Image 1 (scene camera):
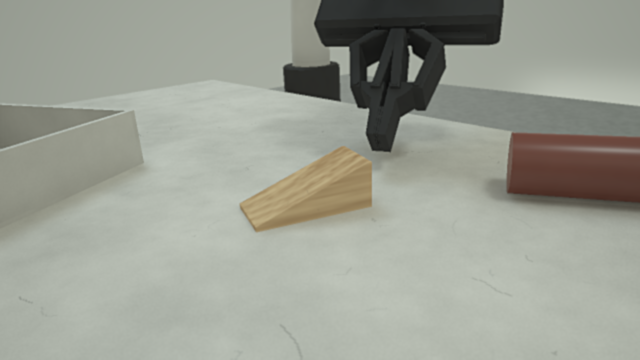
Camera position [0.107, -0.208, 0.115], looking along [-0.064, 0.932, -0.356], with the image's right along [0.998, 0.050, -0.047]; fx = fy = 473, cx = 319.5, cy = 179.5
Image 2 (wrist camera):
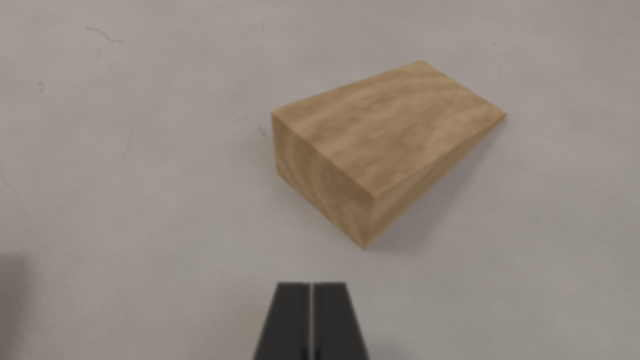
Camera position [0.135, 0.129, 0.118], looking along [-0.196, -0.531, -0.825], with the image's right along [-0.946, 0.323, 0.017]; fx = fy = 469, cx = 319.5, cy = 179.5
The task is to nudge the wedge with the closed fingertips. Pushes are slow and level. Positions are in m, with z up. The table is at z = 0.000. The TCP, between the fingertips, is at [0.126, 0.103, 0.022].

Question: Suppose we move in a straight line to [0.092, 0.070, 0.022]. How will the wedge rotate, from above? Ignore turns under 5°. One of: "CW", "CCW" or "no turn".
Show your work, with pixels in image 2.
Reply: The push goes from [311, 335] to [399, 169].
In image 2, it goes mostly up.
The center of mass is at [380, 142]. Projected to the push's height, it's at [385, 114].
The push's line passes right of the center of mass.
Pushing up, right of the center of mass, turns it counterclockwise.
Answer: CCW
